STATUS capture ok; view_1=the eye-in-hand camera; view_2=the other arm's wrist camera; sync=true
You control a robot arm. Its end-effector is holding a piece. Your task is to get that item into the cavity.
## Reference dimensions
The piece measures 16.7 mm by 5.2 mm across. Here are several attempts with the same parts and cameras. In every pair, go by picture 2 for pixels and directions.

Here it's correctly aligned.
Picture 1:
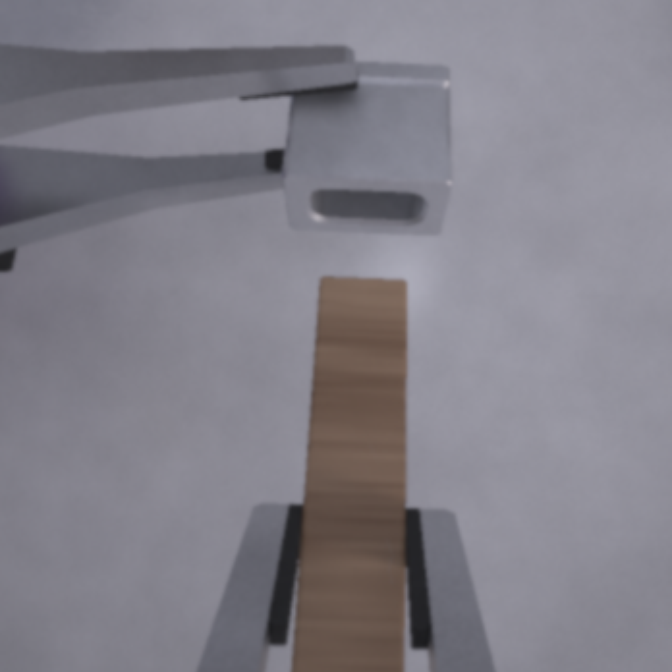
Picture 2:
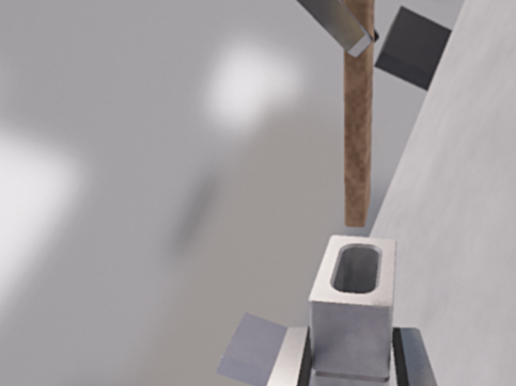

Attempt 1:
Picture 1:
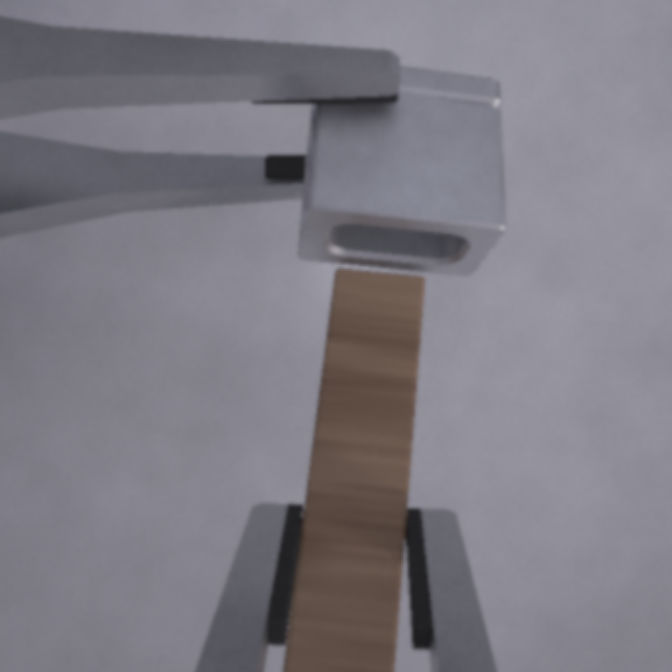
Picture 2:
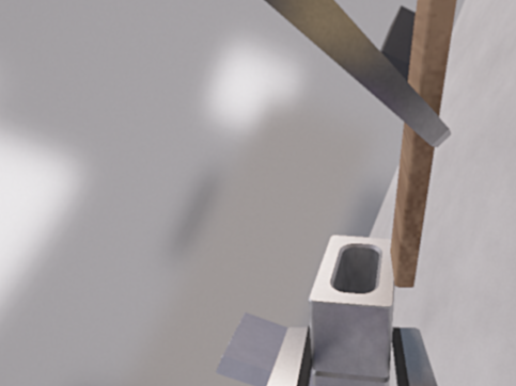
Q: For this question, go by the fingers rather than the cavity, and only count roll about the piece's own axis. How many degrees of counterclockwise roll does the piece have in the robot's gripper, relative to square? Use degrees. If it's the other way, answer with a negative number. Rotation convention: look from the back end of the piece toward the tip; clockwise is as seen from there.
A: 0

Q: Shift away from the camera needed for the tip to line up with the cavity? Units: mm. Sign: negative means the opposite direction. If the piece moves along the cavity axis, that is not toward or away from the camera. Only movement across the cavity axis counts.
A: 1

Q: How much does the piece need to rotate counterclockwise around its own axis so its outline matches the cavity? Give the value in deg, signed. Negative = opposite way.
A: -7
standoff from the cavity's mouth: 1 mm
